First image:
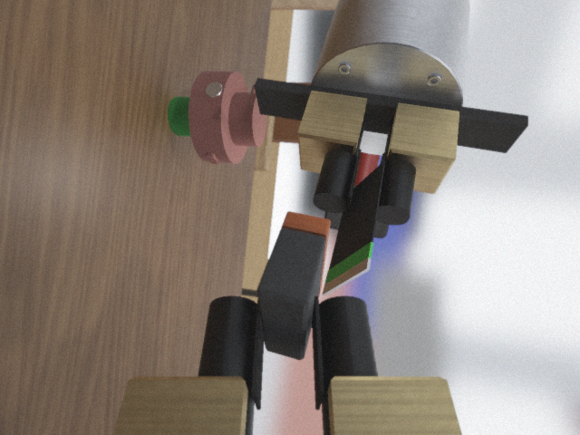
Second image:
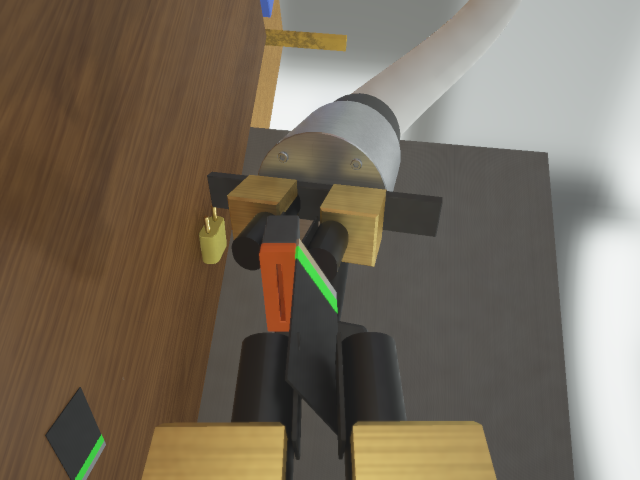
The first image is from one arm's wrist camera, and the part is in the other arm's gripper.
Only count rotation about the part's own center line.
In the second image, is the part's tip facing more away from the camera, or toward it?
Away
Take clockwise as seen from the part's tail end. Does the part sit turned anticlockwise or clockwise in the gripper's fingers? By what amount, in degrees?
Anticlockwise, 29 degrees
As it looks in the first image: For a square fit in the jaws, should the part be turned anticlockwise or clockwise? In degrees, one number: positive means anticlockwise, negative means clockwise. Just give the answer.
29
